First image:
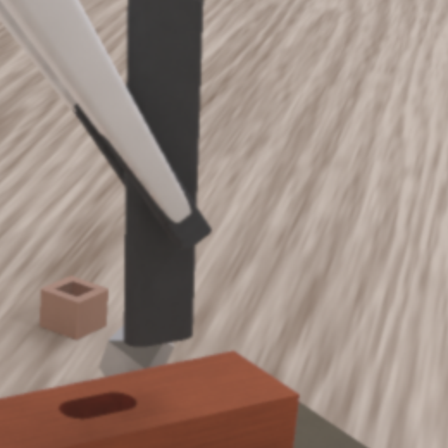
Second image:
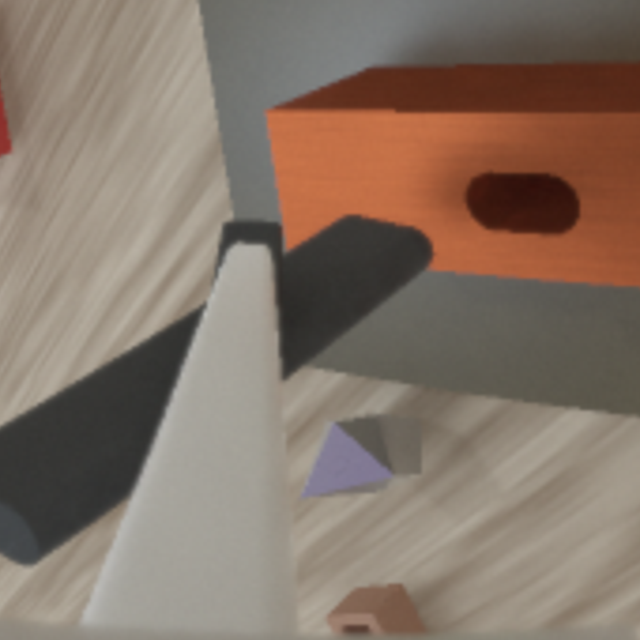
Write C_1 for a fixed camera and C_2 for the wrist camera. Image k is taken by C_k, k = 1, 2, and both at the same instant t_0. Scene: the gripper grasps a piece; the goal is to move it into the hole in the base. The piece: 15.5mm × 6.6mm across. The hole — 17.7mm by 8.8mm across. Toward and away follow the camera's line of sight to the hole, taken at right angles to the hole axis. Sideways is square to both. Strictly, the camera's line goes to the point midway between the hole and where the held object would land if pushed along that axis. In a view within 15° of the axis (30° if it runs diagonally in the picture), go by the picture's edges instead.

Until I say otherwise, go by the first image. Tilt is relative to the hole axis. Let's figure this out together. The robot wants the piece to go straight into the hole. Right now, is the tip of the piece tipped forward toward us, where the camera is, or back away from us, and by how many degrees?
Back away from us, 1.7 degrees.

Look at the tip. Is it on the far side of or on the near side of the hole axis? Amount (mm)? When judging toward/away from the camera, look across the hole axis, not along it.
far side, 11 mm

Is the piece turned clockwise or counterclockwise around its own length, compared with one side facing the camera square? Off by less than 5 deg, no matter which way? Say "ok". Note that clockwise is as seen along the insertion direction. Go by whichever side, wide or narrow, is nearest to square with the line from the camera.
counterclockwise

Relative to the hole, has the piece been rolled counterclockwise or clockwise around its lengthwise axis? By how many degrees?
clockwise, 8.8 deg

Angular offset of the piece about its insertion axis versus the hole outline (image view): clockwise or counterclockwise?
clockwise

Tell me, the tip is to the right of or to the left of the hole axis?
right

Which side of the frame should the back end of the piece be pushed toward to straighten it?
Right

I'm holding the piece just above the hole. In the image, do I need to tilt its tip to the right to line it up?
No
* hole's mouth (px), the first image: x=98, y=405
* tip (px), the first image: x=158, y=337
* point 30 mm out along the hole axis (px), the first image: x=106, y=273
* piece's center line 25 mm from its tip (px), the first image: x=160, y=228
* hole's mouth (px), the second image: x=521, y=203
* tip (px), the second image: x=383, y=242
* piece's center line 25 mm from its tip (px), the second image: x=281, y=314
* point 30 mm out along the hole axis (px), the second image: x=409, y=286
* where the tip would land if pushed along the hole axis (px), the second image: x=427, y=214
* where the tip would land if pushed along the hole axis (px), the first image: x=154, y=387
